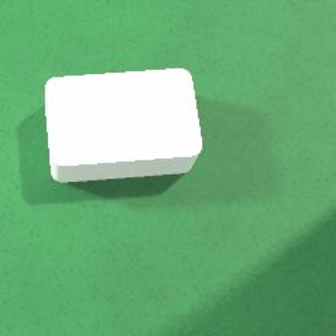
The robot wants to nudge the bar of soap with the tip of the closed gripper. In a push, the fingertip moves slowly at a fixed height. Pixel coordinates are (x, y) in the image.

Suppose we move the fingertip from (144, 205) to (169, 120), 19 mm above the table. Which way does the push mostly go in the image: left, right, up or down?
up

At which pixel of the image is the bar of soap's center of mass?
(120, 126)

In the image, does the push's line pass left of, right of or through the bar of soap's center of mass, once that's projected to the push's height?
Right of it

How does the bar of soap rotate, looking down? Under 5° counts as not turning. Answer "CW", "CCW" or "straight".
CCW
